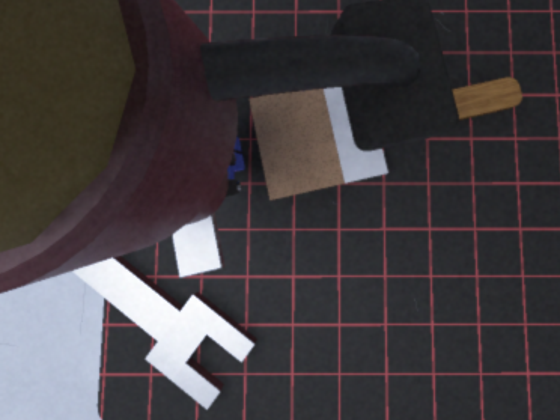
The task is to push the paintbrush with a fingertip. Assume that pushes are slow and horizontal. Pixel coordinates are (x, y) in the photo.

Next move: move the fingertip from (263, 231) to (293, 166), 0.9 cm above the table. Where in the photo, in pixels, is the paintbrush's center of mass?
(360, 126)

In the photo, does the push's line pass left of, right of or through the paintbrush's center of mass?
Left of it

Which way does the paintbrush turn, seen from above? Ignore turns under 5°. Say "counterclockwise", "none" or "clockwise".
clockwise
